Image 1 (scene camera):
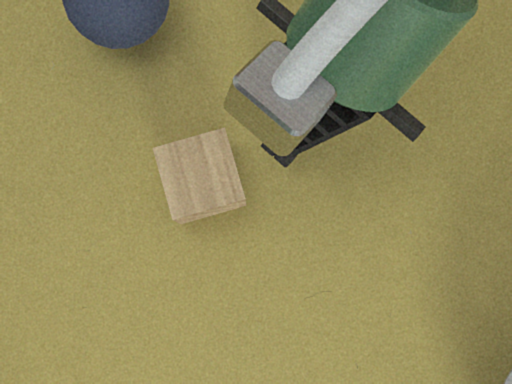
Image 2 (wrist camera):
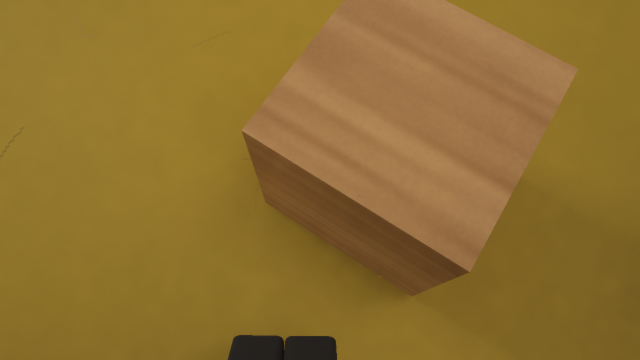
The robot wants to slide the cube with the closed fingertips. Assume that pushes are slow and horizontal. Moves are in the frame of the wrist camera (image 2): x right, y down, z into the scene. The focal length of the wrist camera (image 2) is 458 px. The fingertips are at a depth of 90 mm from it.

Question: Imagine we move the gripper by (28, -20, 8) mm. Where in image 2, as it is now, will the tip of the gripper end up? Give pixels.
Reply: (418, 245)

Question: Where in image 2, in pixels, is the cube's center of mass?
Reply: (394, 147)

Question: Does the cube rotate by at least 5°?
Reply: Yes

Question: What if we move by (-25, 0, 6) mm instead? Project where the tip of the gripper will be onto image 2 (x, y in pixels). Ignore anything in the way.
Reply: (166, 343)

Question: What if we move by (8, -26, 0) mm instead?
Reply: (324, 221)

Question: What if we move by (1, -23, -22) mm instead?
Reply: (277, 258)
